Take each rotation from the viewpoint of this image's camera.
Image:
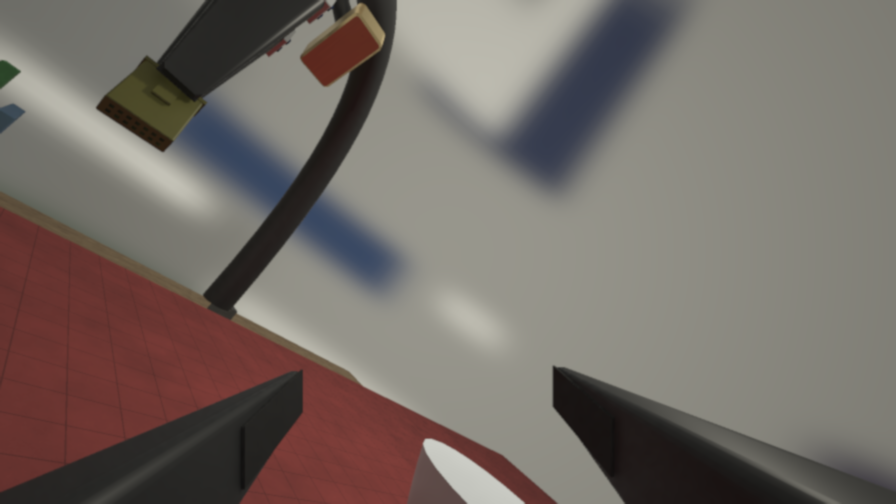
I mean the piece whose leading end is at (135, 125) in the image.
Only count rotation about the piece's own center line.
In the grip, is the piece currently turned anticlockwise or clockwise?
Anticlockwise
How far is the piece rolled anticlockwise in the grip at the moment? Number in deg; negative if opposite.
5
